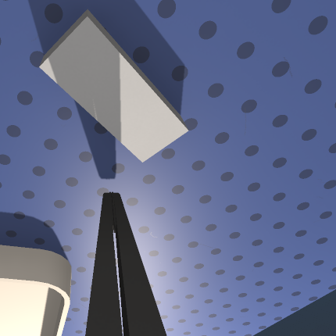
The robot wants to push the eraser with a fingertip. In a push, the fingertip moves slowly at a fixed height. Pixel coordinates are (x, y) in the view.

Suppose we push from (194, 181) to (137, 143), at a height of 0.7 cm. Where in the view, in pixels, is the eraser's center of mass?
(118, 94)

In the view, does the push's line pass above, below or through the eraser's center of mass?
Below it

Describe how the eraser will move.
It slides, and turns clockwise by about 10° (seen from above).
